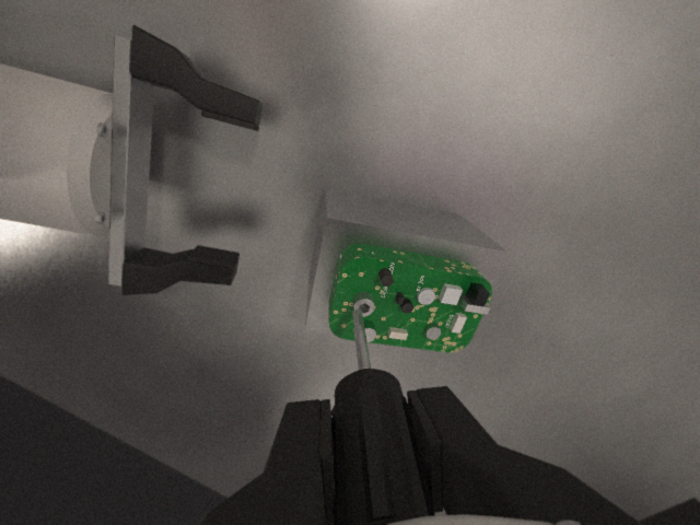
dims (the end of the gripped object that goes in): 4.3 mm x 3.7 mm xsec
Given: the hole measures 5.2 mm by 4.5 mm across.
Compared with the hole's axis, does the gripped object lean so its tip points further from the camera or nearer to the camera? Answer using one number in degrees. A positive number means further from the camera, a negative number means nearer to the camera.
-3.6
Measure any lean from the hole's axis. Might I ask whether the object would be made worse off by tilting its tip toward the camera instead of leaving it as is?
Yes
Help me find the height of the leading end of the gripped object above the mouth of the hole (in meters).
0.0034 m
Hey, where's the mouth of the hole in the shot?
(364, 308)
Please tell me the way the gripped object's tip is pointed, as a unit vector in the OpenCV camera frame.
[-0.06, -0.49, 0.87]
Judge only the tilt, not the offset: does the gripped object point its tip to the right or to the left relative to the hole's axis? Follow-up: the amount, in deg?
Right, 1.4°
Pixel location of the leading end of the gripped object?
(357, 312)
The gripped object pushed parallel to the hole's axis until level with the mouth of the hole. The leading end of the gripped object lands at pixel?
(356, 308)
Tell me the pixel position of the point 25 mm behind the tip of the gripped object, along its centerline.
(363, 359)
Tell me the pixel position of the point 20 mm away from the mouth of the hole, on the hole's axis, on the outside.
(370, 339)
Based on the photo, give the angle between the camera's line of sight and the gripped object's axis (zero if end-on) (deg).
38.5°
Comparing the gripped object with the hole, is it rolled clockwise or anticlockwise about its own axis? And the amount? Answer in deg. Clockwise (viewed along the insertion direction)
Unclear from this view: somewhere between 8.0° anticlockwise and 38.0° anticlockwise. I'd look again from closer, or from another side.
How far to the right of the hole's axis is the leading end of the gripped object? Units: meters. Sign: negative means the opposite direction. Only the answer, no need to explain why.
-0.0031
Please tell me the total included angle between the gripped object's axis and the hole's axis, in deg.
3.8°
